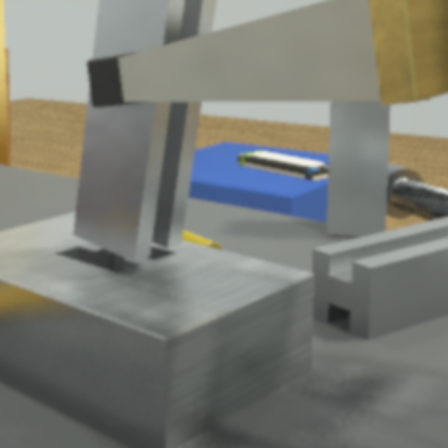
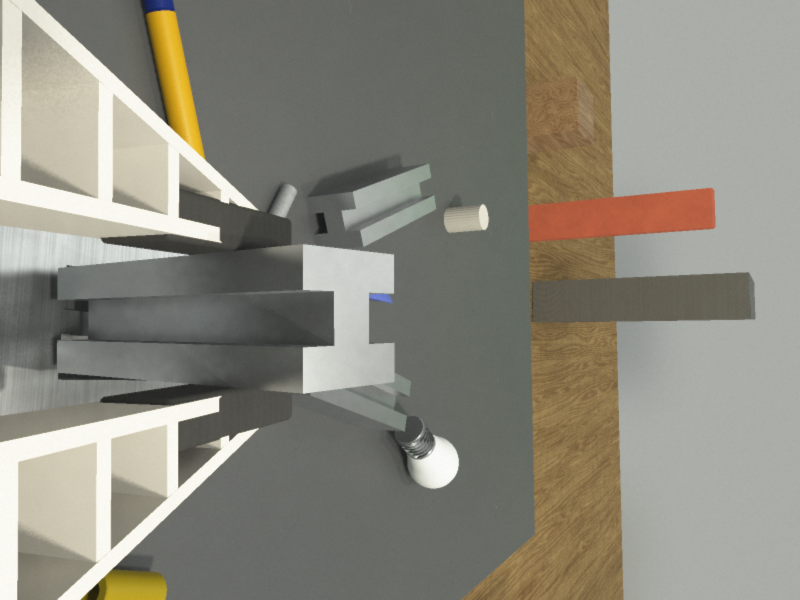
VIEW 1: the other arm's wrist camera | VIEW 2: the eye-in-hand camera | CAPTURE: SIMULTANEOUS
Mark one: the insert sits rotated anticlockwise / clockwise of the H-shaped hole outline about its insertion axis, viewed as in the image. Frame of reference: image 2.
anticlockwise

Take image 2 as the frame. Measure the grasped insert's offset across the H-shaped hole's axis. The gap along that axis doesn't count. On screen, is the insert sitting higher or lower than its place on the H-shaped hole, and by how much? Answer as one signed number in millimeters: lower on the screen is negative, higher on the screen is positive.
+1.6 mm

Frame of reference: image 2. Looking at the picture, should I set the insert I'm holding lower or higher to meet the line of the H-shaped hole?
lower

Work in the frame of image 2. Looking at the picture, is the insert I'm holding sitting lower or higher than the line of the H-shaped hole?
higher

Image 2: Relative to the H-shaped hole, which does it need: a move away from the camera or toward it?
away

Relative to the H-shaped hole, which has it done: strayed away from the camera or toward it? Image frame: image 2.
toward

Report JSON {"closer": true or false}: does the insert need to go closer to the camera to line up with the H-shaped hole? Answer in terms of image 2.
{"closer": false}

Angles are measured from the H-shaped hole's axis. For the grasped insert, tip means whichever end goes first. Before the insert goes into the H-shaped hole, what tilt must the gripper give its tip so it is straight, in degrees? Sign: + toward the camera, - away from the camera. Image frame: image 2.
+9°
